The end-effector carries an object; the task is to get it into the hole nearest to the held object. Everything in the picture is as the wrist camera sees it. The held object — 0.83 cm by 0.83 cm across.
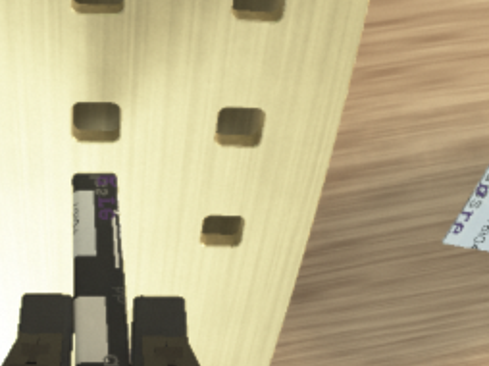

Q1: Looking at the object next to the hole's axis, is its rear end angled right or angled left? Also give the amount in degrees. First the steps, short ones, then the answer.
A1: Tip at [94, 189]
30 mm back along its center line: [100, 318]
If it were straight, that would be at [89, 313]
The difference has a component of 11.2 px right
At about 6.37 px/mm, that's 11.2 / 6.37 = 1.8 mm
Its rear end leans asin(1.8 / 30) = 3° that way, so its tip points left
Answer: Right, 3°
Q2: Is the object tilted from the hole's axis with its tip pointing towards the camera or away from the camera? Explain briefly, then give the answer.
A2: If it were straight, the object would be seen about 40° from end-on
It's seen about 43° from end-on
Its rear end leans 43 - 40 = 3° away from the camera, so its tip points towards the camera
Answer: Towards
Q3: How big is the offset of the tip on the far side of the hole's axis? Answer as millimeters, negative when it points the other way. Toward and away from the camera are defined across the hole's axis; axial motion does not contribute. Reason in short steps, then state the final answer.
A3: Tip at [94, 189], hole at [96, 122]
Gap along the axis ≈ 10.7 mm
Pushed straight in, it lands at [95, 153]
Its miss has a component of 30.8 px away from the camera
Scale that way ≈ 4.15 px/mm
Offset = 30.8 / 4.15 = 7.4 mm
Answer: 7.4
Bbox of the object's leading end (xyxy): [71, 171, 117, 205]
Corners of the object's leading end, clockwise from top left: [71, 172], [117, 171], [116, 204], [72, 205]
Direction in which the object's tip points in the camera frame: [-0.04, -0.73, 0.68]
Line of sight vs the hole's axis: 35°
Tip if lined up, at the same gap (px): [94, 157]
